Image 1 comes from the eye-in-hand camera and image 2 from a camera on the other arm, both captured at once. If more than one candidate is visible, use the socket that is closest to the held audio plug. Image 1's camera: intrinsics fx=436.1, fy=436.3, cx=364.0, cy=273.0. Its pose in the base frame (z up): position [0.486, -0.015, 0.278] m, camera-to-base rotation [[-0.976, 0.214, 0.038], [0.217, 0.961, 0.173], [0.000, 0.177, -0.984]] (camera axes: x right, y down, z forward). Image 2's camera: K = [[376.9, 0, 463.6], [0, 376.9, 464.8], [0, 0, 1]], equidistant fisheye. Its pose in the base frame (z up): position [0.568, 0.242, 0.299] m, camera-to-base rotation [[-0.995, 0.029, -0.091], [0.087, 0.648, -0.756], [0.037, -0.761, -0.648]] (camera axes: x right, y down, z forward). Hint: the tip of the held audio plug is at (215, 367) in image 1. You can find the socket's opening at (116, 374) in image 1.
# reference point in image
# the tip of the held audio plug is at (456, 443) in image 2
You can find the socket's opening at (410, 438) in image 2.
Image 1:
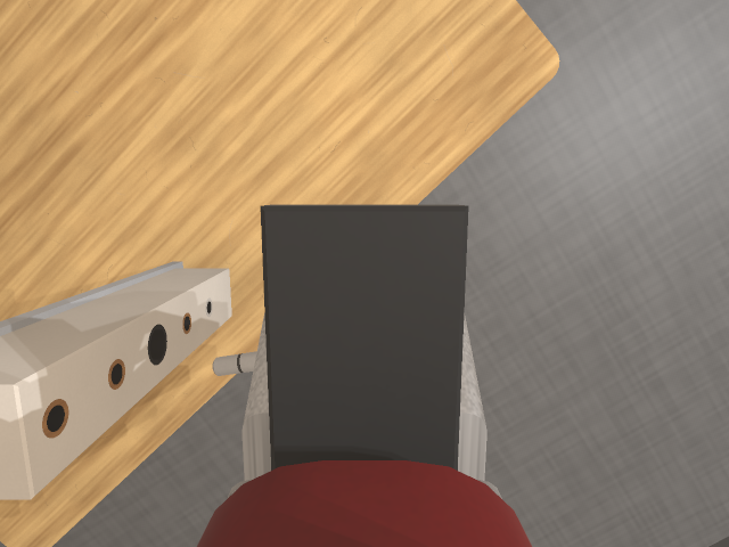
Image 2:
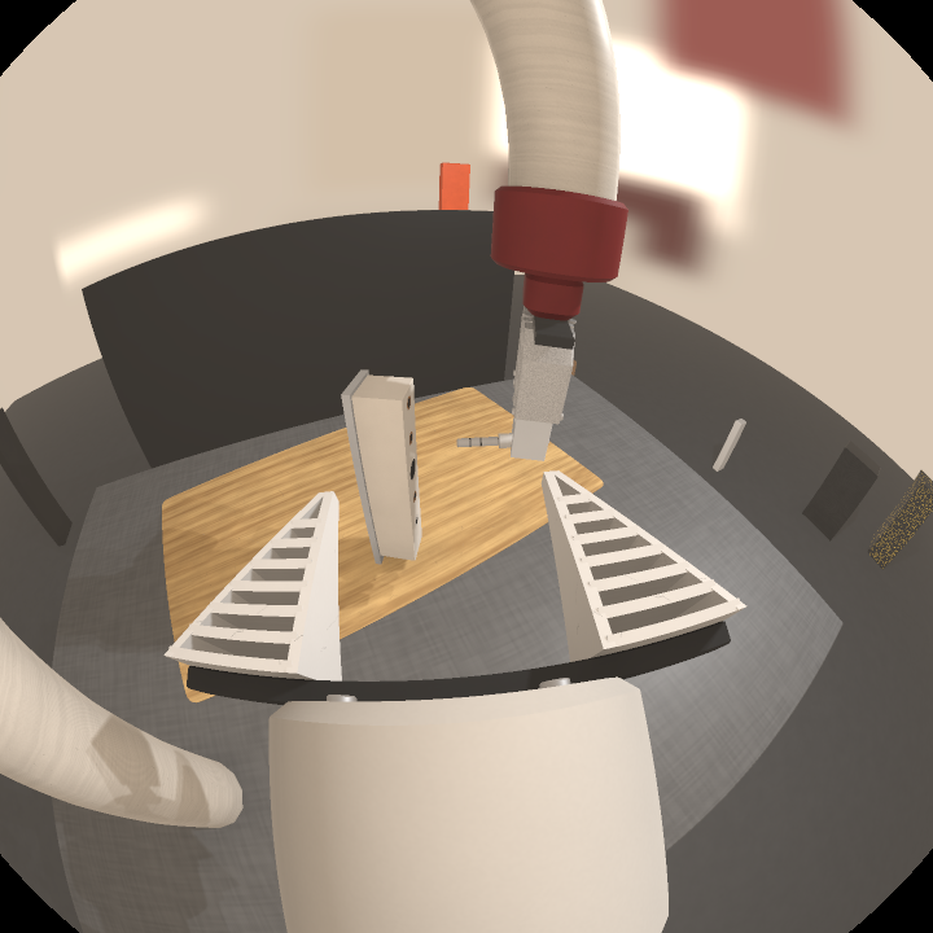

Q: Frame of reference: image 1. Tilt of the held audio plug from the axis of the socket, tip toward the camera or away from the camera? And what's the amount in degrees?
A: Away, 7 degrees
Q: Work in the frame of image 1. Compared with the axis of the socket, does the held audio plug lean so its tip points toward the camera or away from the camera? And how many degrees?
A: Away, 7 degrees
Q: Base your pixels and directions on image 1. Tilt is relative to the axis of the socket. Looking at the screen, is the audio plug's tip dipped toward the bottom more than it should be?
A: Yes
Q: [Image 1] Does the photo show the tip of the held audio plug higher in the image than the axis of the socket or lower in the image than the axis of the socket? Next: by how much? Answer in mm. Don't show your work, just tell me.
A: Higher, 2.3 mm
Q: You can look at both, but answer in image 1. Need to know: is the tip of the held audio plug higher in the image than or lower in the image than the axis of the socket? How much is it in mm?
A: Higher, 2.3 mm
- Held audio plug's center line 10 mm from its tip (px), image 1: (243, 362)
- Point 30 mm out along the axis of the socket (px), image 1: (206, 374)
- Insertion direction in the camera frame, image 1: [-1.00, 0.00, 0.00]
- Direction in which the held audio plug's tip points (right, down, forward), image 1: [-0.98, 0.16, 0.10]
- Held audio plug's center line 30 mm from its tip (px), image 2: (498, 440)
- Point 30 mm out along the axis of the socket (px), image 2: (452, 442)
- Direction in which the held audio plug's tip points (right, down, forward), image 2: [-1.00, 0.05, -0.01]
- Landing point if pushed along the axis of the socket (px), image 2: (411, 438)
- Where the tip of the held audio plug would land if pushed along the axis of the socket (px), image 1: (118, 367)
